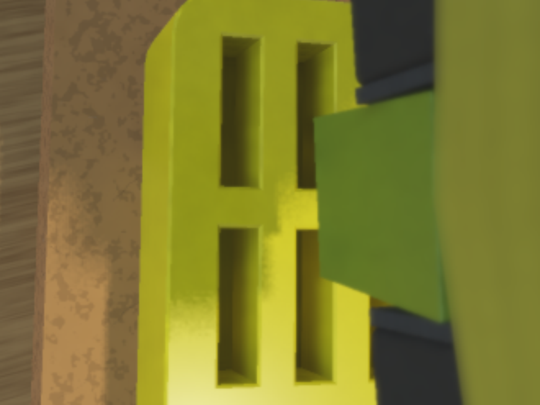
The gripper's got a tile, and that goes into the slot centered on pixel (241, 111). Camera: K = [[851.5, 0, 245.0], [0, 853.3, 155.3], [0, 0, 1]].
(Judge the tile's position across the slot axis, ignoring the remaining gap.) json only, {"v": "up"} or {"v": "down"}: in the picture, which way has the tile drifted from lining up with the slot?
{"v": "down"}

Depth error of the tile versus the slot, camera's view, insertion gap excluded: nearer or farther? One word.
farther

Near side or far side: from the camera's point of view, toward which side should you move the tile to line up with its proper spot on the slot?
Near side

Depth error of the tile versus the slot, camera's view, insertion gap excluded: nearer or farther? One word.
farther

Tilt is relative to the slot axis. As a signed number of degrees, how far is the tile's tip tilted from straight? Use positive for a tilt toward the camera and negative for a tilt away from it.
-5.0°

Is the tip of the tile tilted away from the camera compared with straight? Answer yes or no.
yes

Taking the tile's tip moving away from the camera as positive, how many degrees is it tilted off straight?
5.0°

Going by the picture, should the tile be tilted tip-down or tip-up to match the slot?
tip-down

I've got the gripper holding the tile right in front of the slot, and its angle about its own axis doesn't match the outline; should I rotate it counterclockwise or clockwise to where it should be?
Rotate it 4.2° clockwise.

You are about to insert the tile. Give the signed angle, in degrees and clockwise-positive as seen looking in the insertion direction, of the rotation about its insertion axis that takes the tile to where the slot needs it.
+4.2°
